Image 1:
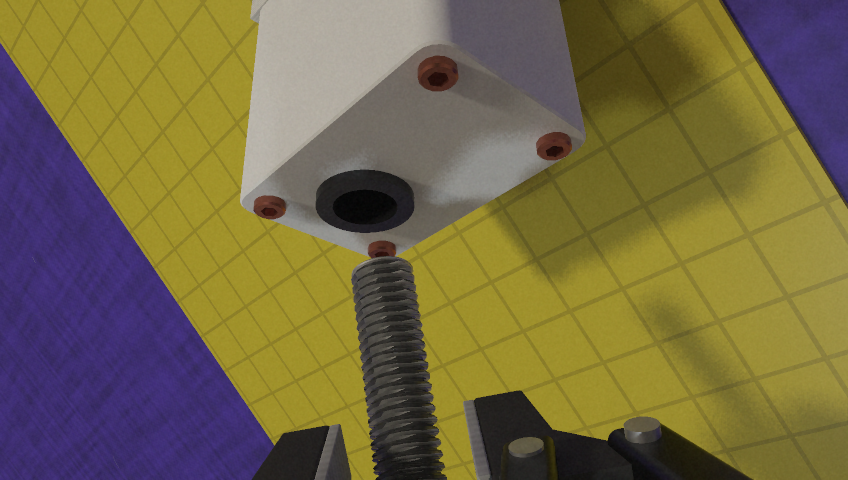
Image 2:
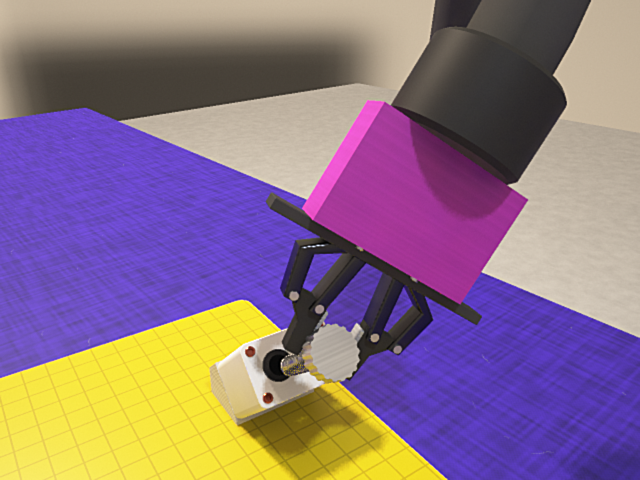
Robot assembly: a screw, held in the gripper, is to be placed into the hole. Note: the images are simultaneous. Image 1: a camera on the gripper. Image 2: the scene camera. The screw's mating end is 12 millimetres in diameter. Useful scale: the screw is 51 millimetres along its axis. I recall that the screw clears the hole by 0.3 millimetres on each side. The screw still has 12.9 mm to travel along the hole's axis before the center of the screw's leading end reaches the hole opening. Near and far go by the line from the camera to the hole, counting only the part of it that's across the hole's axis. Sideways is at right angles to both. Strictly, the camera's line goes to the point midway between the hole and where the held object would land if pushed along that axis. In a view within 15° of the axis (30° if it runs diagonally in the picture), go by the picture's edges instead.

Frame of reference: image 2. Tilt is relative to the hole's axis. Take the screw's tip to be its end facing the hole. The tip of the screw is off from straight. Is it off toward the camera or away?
toward
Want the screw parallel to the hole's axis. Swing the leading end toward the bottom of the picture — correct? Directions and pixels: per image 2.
yes
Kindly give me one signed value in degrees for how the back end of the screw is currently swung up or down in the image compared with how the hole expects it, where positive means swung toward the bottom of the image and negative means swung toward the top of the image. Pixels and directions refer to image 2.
+5°
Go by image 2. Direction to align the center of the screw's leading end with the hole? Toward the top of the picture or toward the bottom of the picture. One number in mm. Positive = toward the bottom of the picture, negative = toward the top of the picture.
-3.5
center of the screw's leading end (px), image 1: (381, 270)
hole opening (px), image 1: (365, 207)
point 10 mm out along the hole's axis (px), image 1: (365, 252)
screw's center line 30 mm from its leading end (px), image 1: (403, 427)
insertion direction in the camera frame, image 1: [-0.05, -0.87, 0.50]
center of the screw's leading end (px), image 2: (289, 366)
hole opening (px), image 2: (278, 364)
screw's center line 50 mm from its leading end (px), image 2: (334, 352)
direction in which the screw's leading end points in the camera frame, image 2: [-0.48, 0.32, 0.81]
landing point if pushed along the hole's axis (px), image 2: (282, 370)
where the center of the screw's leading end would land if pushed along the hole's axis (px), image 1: (381, 212)
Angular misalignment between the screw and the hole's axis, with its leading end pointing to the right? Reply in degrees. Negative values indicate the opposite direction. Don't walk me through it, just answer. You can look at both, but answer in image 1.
-6
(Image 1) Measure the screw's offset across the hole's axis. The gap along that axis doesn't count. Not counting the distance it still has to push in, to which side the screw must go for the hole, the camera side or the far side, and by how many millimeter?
To the camera side, 1.8 mm.
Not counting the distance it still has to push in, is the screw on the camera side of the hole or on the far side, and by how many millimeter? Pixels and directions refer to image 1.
On the far side, 1.8 mm.
